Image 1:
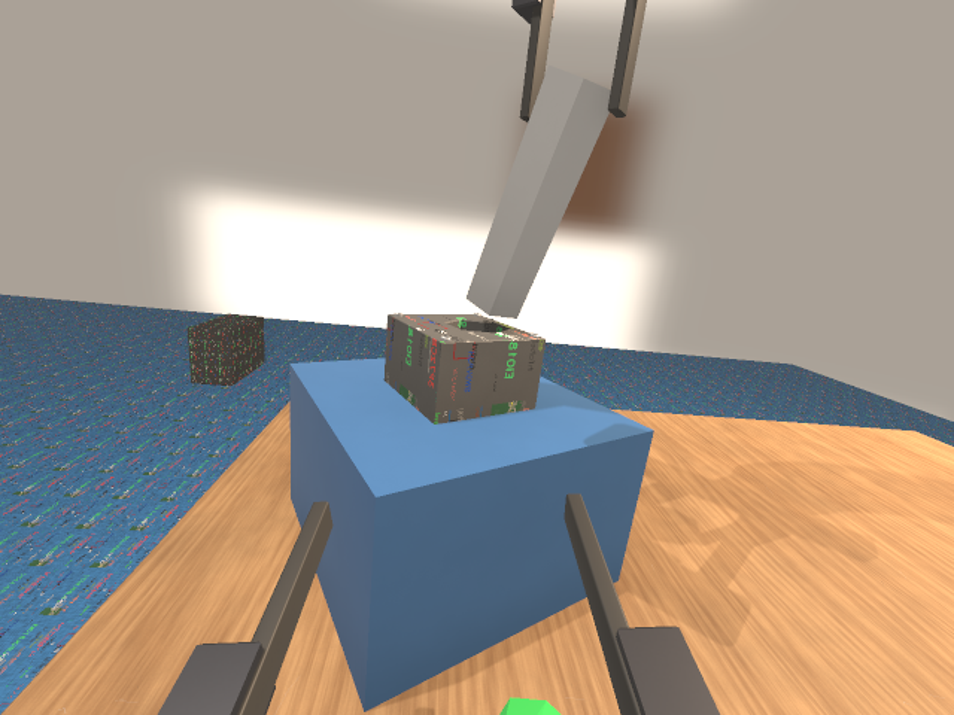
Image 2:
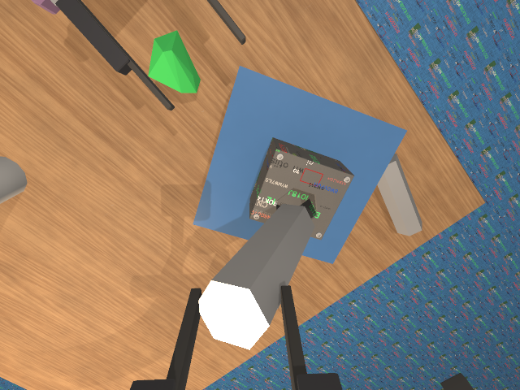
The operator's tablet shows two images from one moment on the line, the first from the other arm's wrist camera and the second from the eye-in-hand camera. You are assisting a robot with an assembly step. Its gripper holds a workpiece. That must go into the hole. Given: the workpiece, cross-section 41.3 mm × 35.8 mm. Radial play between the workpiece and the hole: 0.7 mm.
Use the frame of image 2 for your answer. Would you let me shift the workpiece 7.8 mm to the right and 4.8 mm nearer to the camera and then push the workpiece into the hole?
No. Swing the workpiece's tail end 19° to the right and 14° further from the camera, pivoting on its tip. Roll it 20° clockwise, as seen from its tail end. Then make that move, and guide it straight in.
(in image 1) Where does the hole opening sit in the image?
(477, 325)
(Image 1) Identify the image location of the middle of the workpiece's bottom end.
(493, 302)
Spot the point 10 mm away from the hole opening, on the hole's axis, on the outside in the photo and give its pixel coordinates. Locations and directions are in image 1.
(479, 310)
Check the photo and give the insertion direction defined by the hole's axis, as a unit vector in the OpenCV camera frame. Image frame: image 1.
[-0.11, 0.96, 0.26]
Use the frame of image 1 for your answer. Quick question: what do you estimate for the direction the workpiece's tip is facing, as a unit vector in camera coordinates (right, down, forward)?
[-0.32, 0.77, 0.55]
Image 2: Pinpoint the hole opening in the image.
(296, 208)
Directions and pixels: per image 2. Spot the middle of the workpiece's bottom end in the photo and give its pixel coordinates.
(292, 223)
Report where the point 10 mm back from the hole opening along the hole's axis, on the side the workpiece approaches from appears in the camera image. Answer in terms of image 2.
(298, 213)
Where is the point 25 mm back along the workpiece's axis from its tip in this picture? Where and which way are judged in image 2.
(285, 233)
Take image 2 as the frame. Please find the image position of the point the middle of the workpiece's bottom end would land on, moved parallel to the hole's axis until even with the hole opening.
(290, 214)
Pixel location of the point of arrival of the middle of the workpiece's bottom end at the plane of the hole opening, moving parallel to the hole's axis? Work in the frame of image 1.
(490, 326)
